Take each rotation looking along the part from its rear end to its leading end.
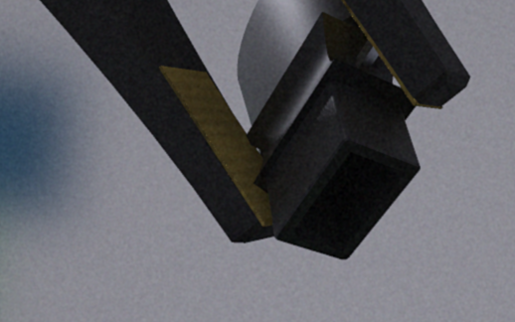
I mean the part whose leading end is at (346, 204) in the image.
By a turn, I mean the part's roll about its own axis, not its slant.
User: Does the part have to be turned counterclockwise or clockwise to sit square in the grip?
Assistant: Counterclockwise

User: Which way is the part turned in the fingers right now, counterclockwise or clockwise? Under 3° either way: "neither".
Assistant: Clockwise
